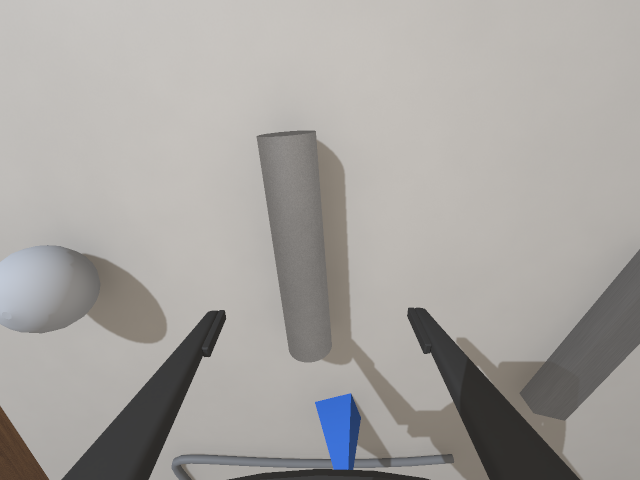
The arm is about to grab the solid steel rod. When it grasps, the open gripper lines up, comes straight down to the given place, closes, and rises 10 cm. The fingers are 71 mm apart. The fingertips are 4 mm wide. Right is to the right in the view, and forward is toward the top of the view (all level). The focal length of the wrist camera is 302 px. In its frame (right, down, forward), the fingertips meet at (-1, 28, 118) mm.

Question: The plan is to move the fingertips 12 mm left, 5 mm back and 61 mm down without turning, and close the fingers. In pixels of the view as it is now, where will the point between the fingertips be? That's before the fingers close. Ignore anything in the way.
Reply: (295, 255)

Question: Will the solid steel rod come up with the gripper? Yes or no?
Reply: Yes
